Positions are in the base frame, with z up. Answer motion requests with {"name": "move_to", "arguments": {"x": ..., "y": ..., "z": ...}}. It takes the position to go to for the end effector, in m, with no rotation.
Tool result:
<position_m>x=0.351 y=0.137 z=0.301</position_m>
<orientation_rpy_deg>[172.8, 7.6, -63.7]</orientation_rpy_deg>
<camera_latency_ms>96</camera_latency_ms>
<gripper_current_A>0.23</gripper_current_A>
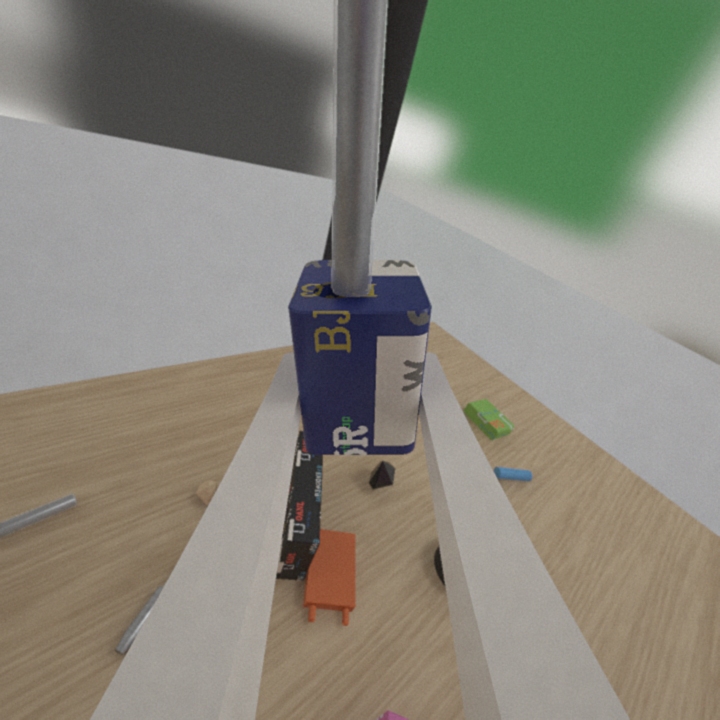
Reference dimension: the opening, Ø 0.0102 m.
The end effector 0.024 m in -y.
{"name": "move_to", "arguments": {"x": 0.351, "y": 0.113, "z": 0.301}}
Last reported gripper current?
0.23 A
